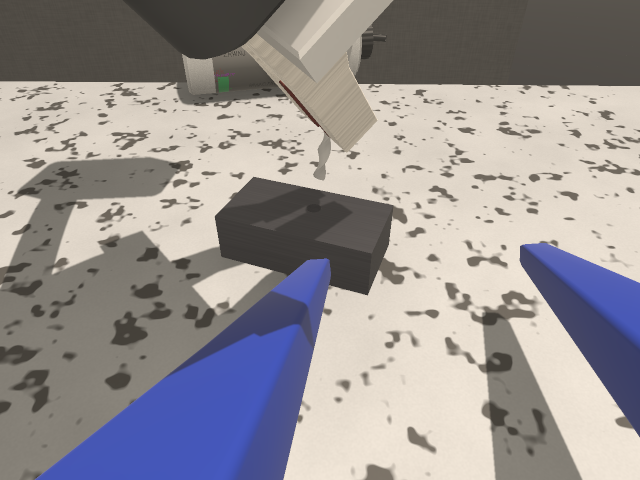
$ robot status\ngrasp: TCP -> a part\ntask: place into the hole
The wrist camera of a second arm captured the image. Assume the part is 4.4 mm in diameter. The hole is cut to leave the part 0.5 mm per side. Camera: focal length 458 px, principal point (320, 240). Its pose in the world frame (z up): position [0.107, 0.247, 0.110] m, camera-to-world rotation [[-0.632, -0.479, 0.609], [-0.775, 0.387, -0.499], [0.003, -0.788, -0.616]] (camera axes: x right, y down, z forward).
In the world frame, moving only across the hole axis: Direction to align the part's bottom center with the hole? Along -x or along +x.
-x
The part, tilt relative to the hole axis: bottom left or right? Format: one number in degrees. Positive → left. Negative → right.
8
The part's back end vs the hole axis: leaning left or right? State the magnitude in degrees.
Right, 8°
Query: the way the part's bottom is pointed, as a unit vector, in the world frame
[0.23, 0.00, -0.97]
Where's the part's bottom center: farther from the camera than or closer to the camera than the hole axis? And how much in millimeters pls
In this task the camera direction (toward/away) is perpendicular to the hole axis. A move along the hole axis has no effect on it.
Farther, 3.8 mm
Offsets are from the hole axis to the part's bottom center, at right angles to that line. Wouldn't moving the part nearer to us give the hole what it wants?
Yes
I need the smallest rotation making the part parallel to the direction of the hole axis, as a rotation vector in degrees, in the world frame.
[0, 13, 0]
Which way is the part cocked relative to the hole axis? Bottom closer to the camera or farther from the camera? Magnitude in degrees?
Farther, 11°
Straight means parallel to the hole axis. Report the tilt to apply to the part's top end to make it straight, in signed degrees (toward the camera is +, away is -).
-11°
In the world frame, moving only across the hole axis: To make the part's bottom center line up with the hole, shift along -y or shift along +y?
+y
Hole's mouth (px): (313, 208)
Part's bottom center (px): (318, 177)
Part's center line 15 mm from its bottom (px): (325, 142)
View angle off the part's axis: 50°
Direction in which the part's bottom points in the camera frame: [-0.15, 0.65, 0.74]
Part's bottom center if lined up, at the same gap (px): (313, 183)
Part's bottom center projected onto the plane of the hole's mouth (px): (318, 202)
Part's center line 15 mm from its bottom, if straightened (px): (318, 137)
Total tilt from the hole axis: 13°
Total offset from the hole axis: 4.2 mm
